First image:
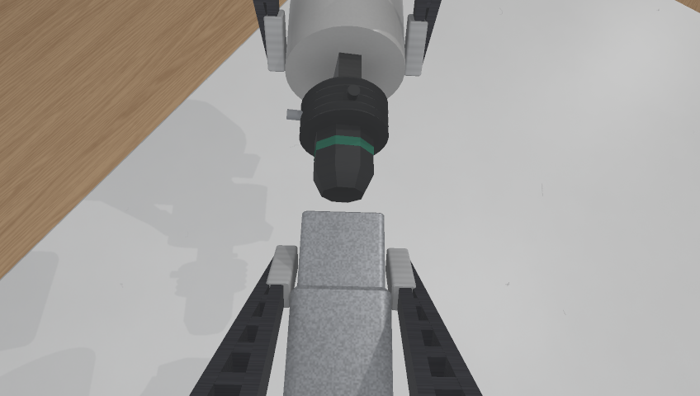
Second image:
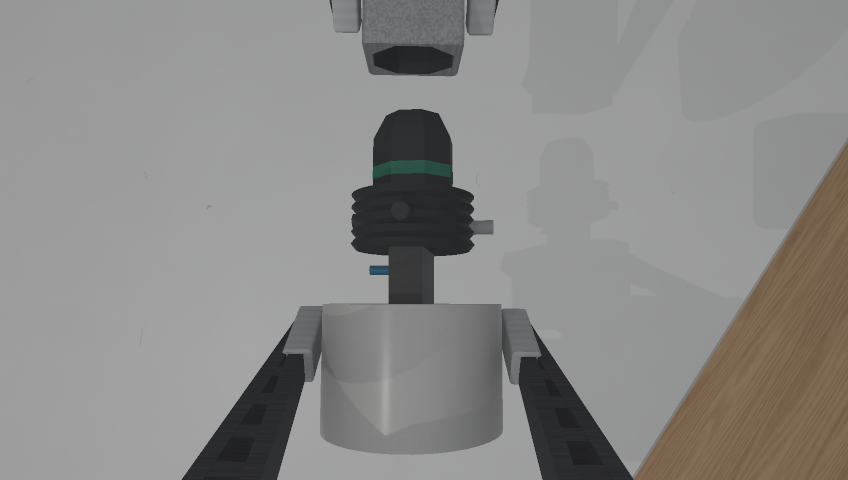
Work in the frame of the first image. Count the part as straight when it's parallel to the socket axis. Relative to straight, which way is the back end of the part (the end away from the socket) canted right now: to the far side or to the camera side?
Camera side
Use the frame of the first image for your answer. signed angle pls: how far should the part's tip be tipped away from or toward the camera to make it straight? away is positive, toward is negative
-4.3°
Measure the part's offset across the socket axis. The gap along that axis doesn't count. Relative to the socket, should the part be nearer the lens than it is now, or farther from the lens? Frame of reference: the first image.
Nearer
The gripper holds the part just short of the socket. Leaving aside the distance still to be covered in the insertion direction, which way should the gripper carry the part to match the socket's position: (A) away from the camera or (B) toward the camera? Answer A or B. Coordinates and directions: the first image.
B
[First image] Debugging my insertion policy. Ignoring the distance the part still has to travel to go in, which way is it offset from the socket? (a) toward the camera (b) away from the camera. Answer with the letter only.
b
